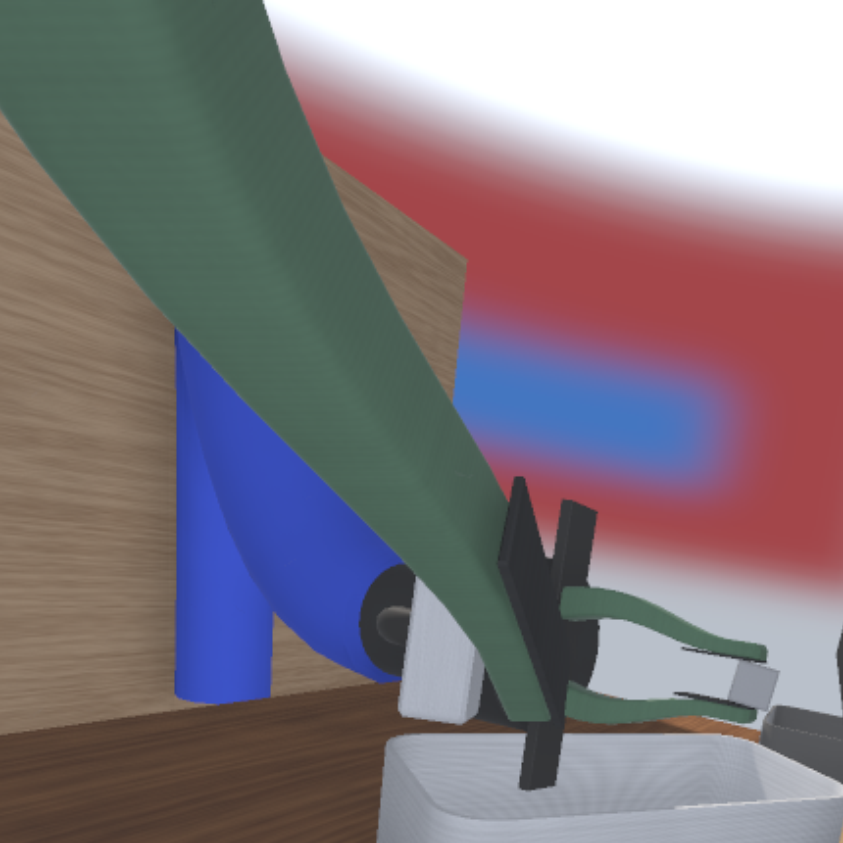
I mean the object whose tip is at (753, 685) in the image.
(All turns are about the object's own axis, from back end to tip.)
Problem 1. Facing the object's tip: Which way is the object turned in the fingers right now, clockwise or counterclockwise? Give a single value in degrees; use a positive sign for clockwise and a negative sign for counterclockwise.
7
